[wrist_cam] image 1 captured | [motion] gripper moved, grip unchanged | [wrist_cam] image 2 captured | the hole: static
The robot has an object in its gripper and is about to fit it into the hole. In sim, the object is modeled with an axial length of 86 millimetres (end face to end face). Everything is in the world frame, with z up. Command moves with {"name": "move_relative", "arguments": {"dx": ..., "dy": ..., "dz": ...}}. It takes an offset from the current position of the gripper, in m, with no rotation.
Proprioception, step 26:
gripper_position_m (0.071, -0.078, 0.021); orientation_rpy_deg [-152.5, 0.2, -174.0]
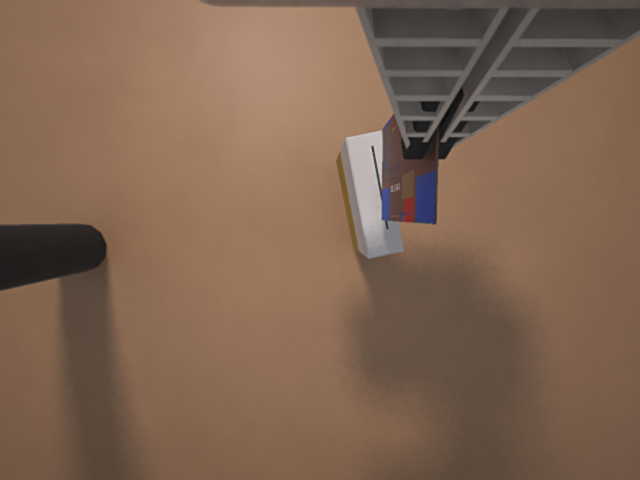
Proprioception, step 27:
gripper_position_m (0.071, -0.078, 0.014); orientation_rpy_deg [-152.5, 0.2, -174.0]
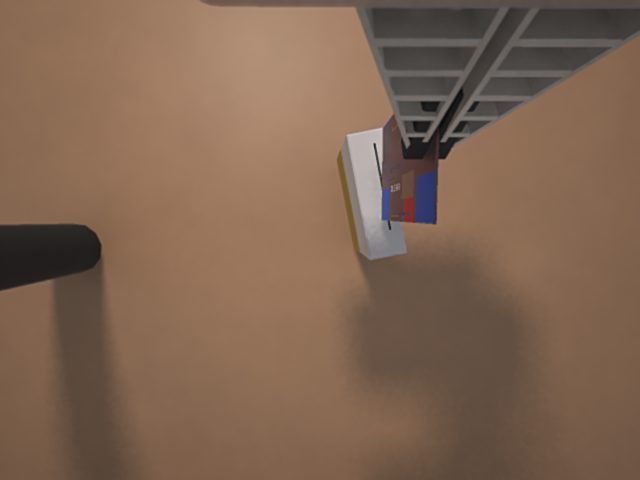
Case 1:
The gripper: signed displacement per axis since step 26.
(0.000, 0.000, -0.007)
